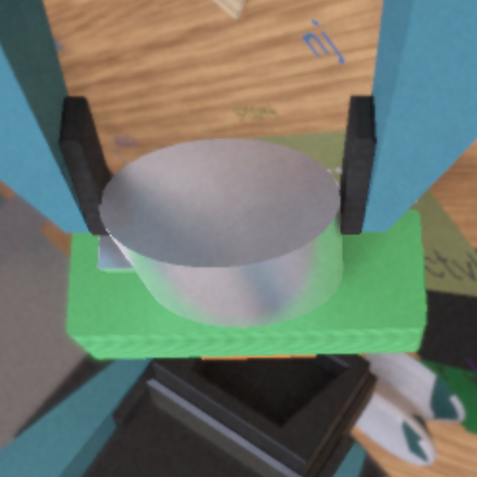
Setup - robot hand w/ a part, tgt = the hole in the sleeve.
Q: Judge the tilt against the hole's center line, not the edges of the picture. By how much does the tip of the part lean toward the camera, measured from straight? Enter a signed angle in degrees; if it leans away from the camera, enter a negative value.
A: -6.7°
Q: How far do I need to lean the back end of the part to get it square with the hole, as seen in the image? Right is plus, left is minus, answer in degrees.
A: 4.6°
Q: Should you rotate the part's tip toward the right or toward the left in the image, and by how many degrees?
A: Toward the left, 4.6°
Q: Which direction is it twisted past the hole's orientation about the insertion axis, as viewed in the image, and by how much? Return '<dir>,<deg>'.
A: counterclockwise,33.5
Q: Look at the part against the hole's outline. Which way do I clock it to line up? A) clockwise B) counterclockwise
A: A
